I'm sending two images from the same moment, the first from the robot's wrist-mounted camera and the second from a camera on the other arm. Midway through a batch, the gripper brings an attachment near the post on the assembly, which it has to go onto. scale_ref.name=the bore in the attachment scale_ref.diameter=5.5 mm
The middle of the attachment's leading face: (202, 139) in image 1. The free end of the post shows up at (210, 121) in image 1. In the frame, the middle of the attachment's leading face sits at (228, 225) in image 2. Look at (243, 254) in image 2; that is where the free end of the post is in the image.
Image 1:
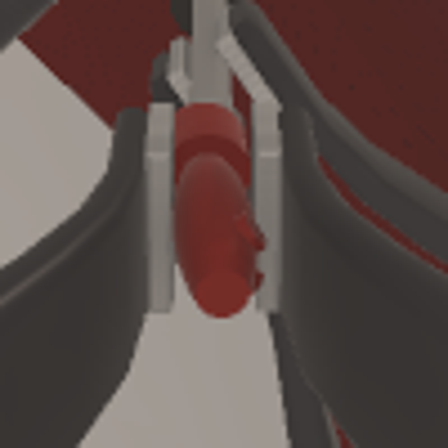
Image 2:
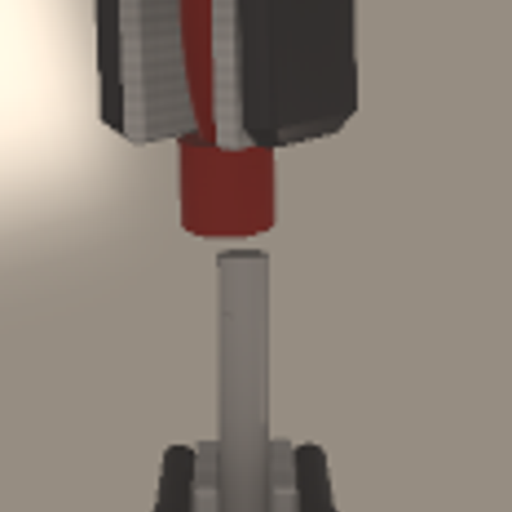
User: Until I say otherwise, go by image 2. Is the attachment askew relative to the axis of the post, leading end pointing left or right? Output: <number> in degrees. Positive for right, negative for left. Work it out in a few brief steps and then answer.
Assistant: Leading end at (228, 225)
10 mm back along its center line: (225, 127)
If it were straight, that would be at (227, 124)
The difference has a component of 1.8 px left
At about 10.13 px/mm, that's 1.8 / 10.13 = 0.2 mm
Its back end leans asin(0.2 / 10) = 1° that way, so its leading end points right
Final answer: 1
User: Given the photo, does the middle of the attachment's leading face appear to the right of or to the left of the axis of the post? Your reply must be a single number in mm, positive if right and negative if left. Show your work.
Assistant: Leading end at (228, 225), post at (243, 254)
Gap along the axis ≈ 3.1 mm
Pushed straight on, it lands at (228, 255)
Its miss has a component of 14.3 px left
Scale that way ≈ 9.92 px/mm
Offset = 14.3 / 9.92 = 1.4 mm
Final answer: -1.4
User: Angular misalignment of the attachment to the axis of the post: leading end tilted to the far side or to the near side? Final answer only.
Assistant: Far side
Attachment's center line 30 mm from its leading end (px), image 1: (219, 273)
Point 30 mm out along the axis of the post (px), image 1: (210, 216)
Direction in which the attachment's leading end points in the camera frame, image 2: [0.04, 0.95, 0.31]
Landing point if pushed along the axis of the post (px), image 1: (202, 131)
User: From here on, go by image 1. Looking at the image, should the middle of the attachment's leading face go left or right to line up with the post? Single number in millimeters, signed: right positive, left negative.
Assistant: 0.9
